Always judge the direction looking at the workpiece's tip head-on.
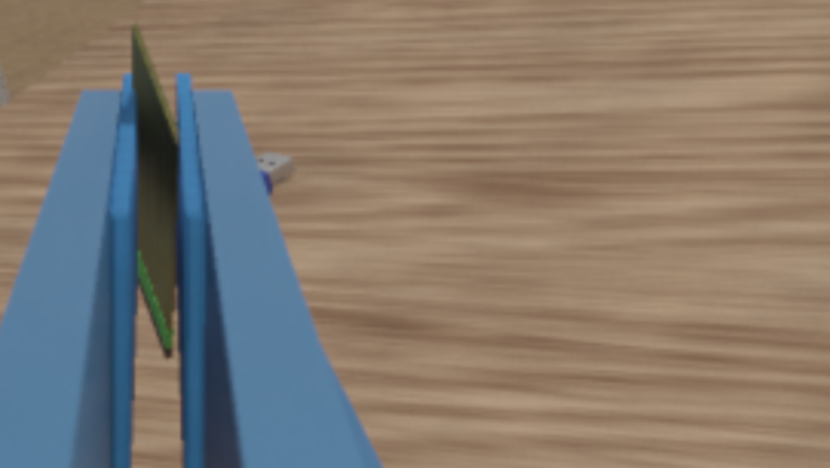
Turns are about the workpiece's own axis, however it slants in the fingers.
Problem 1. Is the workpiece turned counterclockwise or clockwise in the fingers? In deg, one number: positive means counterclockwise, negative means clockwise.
-20
